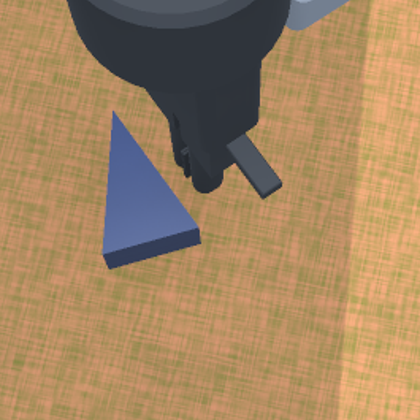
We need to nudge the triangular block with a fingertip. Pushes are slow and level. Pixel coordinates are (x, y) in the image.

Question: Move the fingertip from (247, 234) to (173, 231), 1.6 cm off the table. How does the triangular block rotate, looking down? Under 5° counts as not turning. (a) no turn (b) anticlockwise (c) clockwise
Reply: c
